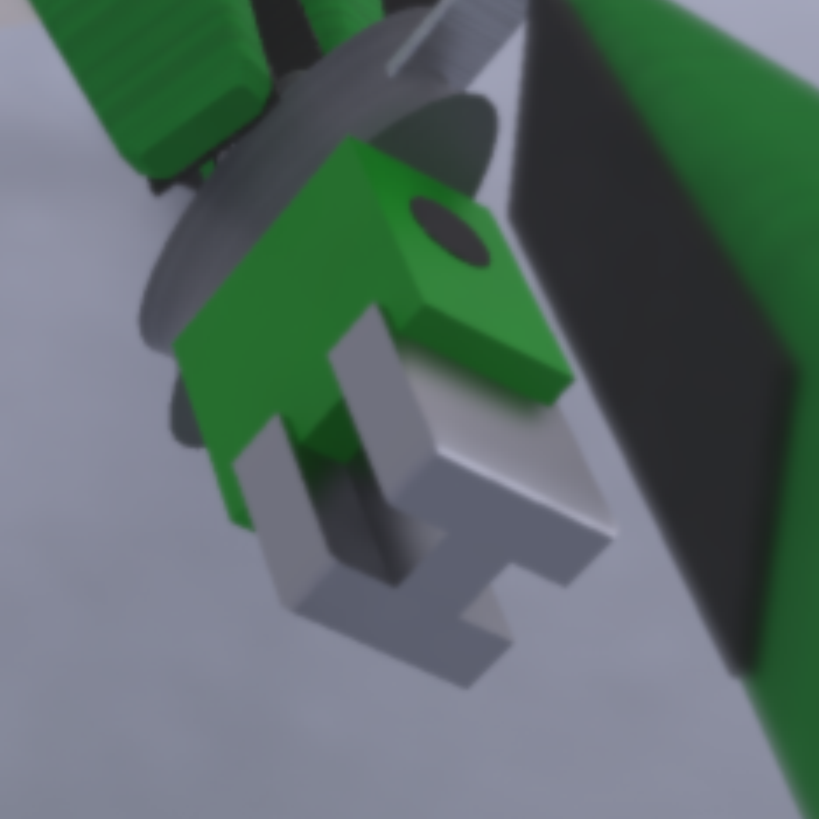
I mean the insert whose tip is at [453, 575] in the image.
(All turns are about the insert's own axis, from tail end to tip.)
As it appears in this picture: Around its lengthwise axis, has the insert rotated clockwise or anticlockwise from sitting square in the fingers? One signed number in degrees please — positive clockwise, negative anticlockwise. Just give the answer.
-17
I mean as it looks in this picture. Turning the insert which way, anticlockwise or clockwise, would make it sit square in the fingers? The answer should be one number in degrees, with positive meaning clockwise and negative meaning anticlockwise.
17
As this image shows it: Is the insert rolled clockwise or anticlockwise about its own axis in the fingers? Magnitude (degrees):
anticlockwise, 17°
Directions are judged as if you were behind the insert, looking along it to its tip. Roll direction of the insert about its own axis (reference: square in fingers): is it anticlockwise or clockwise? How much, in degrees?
clockwise, 17°
